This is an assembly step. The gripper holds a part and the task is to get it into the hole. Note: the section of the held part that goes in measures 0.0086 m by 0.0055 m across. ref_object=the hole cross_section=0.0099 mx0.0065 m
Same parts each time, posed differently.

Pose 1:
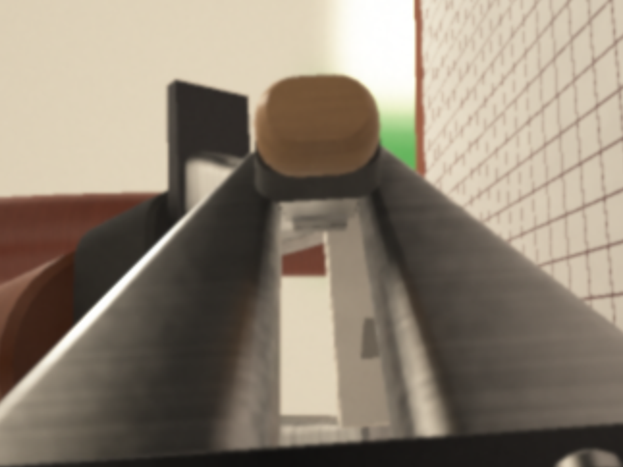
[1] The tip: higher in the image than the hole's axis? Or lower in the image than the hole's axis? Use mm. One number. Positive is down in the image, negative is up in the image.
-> -19.6
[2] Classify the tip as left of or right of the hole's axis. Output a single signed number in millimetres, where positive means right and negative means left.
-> -11.4
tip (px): (319, 216)
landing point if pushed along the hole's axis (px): (319, 217)
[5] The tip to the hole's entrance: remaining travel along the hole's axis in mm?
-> Unclear when looking along the axis: probably 0 to 6 mm. A look from the side would help.

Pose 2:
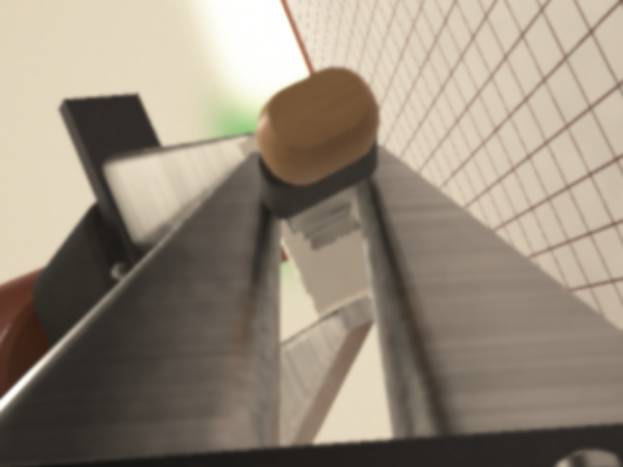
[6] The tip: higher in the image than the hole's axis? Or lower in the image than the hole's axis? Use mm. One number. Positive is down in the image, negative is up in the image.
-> +0.5
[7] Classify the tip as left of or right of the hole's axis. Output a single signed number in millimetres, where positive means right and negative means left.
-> -1.8
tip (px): (319, 216)
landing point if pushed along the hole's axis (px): (319, 225)
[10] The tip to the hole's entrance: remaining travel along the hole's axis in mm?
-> Unclear when looking along the axis: probably 0 to 13 mm. A look from the side would help.

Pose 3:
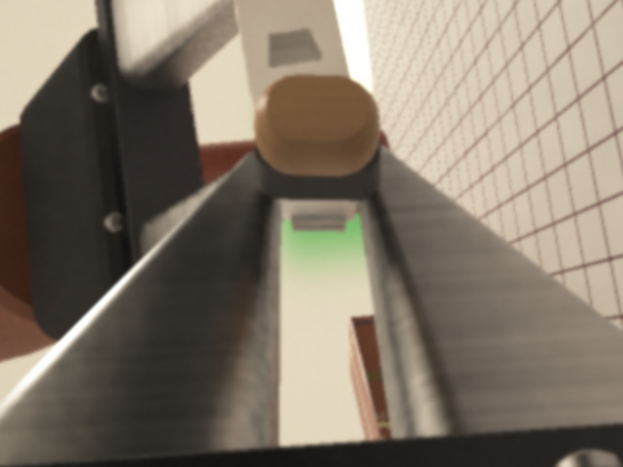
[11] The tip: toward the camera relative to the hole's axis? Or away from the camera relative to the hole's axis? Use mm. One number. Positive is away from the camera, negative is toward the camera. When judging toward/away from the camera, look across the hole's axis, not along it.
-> -31.4
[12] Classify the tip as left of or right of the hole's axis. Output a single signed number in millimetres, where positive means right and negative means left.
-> +4.0
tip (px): (319, 216)
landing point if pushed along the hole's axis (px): (319, 216)
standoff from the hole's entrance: 0.2 mm

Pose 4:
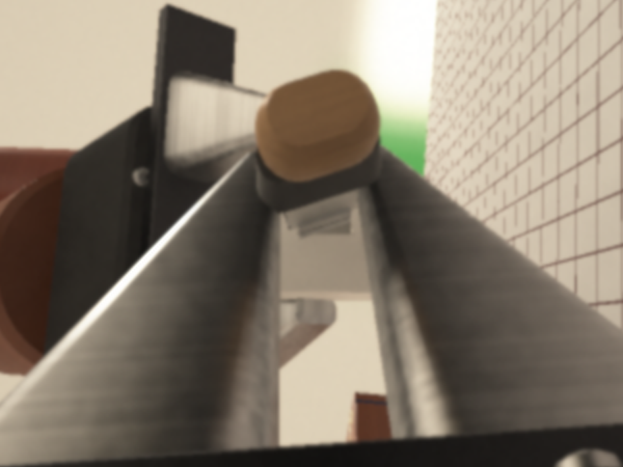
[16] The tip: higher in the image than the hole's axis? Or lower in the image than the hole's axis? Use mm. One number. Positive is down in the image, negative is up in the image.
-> +1.6
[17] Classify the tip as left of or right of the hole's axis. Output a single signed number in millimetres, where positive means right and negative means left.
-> -1.0
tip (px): (319, 216)
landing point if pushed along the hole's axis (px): (319, 224)
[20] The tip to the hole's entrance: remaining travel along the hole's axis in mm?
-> Unclear when looking along the axis: probably 0 to 12 mm. A look from the side would help.

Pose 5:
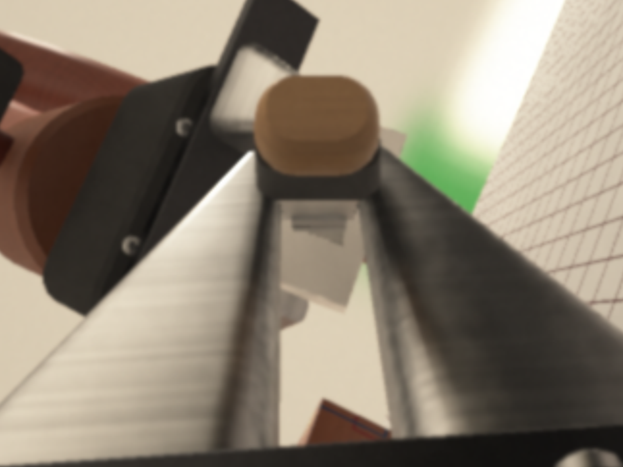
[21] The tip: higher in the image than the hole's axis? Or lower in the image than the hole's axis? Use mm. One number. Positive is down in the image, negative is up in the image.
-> +1.6
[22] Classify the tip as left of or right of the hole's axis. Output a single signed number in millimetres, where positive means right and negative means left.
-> -0.7
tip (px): (319, 216)
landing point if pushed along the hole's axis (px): (319, 228)
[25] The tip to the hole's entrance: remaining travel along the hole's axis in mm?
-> Unclear when looking along the axis: probably 2 to 15 mm. A look from the side would help.

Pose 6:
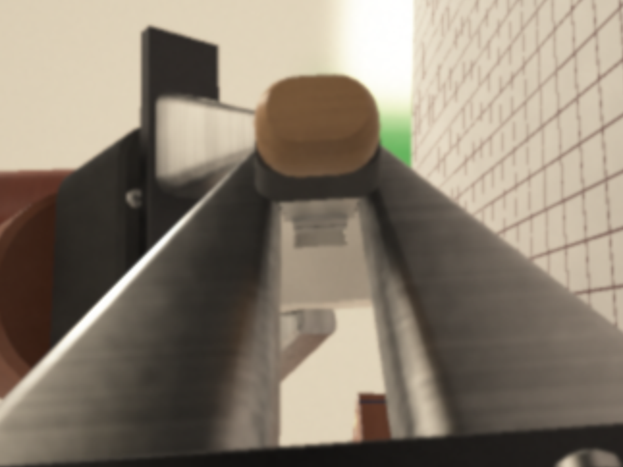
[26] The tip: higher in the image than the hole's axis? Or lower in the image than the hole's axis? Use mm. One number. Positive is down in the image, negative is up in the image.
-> 0.0
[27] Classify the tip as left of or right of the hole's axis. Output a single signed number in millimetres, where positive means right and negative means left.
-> 0.0
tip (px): (319, 216)
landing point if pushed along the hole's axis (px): (319, 228)
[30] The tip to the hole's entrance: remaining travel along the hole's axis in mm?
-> Unclear when looking along the axis: probably 3 to 16 mm. A look from the side would help.

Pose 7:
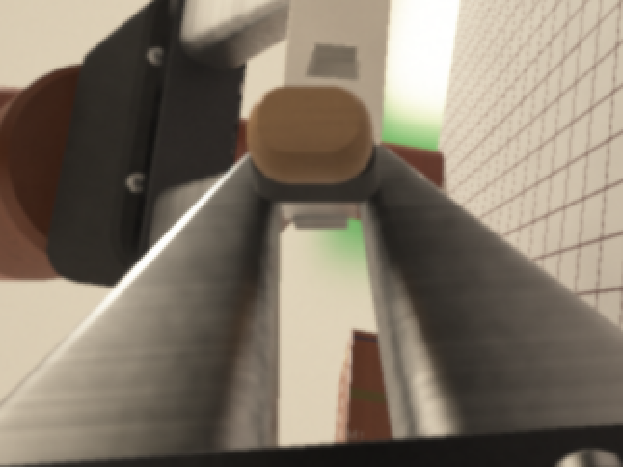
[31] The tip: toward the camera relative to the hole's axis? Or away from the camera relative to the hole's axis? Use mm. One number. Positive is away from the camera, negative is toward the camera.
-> -28.2
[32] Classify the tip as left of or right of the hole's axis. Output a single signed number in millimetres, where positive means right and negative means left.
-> -1.5
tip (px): (321, 213)
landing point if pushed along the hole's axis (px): (321, 214)
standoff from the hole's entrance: 0.5 mm
